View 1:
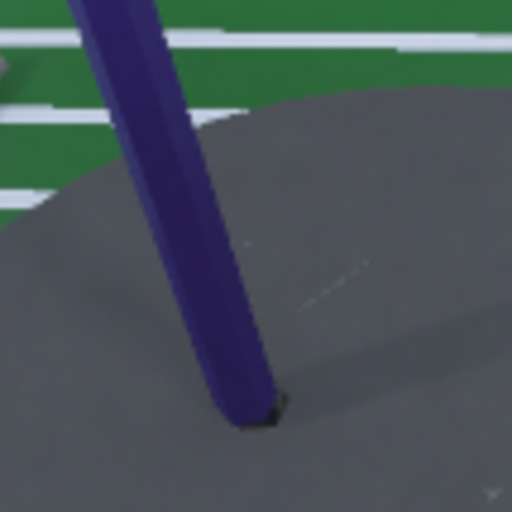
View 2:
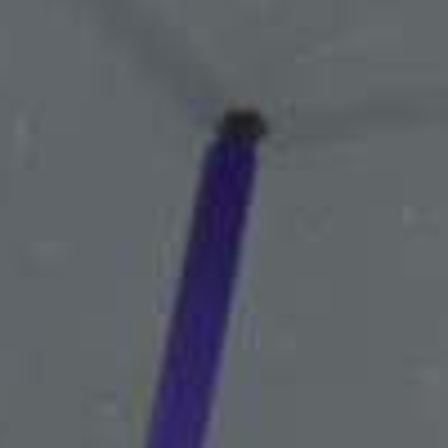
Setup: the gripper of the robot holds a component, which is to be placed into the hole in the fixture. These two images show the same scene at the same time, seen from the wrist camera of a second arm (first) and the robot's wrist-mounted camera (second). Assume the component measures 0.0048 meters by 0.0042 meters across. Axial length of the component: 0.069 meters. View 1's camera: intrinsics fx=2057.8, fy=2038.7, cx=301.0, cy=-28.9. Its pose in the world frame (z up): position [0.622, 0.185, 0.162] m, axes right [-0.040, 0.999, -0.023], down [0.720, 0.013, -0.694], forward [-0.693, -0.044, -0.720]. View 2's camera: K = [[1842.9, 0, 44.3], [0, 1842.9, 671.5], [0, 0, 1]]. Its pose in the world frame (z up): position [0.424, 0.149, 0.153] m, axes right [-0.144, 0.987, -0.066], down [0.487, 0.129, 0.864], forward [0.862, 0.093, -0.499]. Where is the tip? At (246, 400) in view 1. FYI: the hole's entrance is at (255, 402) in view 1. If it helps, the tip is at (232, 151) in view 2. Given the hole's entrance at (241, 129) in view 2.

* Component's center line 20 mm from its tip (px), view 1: (196, 253)
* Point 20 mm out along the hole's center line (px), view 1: (244, 244)
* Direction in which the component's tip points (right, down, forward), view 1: [0.15, 0.65, 0.74]
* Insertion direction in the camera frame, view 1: [0.02, 0.69, 0.72]
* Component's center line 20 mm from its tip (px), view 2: (197, 327)
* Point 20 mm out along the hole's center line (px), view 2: (238, 301)
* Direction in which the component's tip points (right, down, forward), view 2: [0.19, -0.87, 0.46]
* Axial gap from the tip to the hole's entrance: 0.18 cm
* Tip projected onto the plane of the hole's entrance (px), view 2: (232, 137)
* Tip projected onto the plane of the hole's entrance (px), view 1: (247, 413)
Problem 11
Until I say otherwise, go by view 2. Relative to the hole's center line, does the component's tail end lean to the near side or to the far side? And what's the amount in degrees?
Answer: 1° to the far side
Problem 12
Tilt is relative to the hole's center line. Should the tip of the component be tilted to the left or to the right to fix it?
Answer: The tip should be tilted to the left.
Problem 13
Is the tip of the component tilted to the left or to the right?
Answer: The tip is tilted to the right.
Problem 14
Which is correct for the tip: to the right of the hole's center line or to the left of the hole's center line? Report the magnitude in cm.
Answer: 0.08 cm left
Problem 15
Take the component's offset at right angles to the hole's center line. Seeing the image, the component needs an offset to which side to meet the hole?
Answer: The right
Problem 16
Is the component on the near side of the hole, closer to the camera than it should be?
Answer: No
